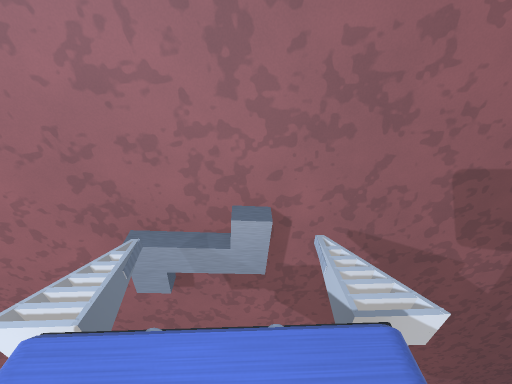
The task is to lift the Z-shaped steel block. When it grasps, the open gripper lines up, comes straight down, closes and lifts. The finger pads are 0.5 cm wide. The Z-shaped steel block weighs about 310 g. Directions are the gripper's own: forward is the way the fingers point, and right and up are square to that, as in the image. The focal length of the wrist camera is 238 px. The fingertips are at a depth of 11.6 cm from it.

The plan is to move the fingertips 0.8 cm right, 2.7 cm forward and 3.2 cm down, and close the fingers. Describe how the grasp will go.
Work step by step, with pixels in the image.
Open fingertips: (182, 247) and (310, 244)
Their height above the table: 0.2 cm
Way in: a finger hits the Z-shaped steel block at (178, 263).
Answer: A finger hits the Z-shaped steel block on the way in.
